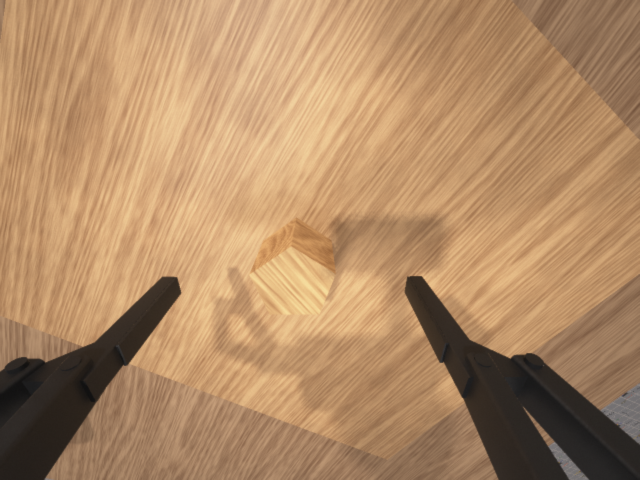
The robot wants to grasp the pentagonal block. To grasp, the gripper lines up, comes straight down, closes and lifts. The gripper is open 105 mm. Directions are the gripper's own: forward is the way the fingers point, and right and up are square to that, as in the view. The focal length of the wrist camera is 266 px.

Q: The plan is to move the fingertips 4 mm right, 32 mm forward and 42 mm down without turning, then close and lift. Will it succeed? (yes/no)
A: no
